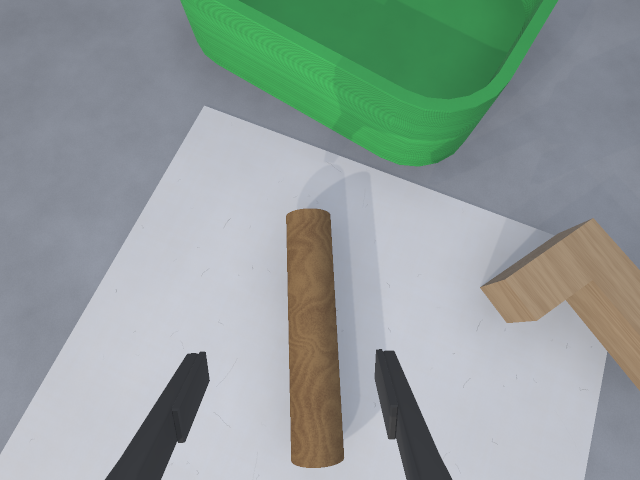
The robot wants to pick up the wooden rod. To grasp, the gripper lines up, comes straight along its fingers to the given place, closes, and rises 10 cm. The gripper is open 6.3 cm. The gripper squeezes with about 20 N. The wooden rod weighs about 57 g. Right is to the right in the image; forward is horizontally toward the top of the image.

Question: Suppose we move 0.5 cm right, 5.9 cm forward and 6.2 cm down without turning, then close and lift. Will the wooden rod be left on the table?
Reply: Yes.
